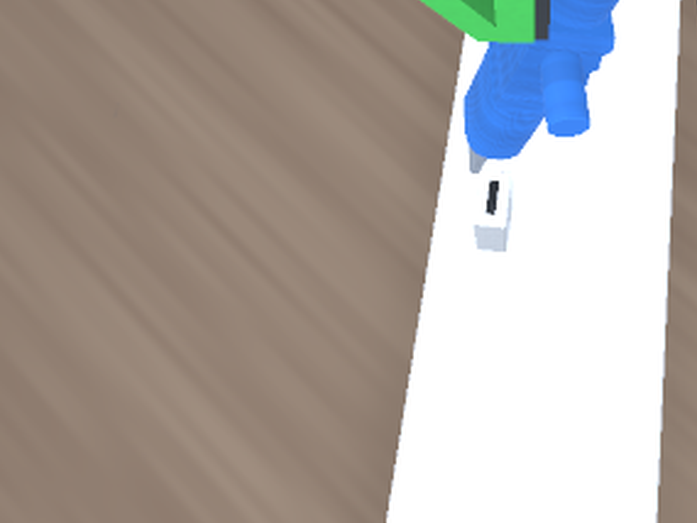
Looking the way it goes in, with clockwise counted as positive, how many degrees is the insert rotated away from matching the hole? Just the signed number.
-12

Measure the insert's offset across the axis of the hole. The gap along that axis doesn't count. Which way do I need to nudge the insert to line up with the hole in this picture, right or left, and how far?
Right, 2.2 mm

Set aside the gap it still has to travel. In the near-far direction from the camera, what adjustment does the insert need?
Move it nearer the camera.

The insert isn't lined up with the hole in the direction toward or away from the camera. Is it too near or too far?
Too far

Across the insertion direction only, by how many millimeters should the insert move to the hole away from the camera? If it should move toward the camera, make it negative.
-3.5 mm

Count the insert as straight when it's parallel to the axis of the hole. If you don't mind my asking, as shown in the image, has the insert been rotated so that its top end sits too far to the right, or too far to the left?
Its top end sits 17° too far to the right.
